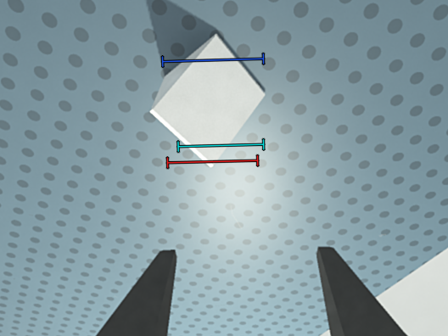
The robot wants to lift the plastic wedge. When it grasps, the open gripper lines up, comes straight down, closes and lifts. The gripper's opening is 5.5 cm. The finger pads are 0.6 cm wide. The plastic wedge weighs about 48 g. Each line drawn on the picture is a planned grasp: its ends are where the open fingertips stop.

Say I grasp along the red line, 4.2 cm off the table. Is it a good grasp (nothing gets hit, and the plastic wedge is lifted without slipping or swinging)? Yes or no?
No
